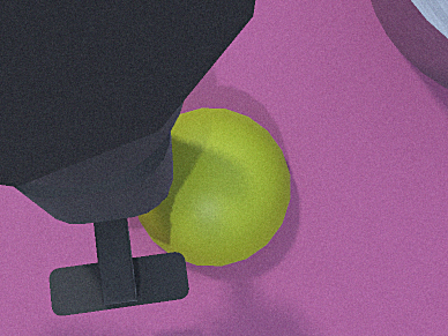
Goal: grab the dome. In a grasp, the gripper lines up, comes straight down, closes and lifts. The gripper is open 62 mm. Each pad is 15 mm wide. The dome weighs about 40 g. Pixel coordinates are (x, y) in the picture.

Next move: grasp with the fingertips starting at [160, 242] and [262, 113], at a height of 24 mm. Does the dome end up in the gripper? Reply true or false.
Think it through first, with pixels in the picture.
Way in: clear.
The fingers overlap it by 8 mm from their tips.
They meet a corner or a slope.
That's too steep for friction to hold.
Answer: false
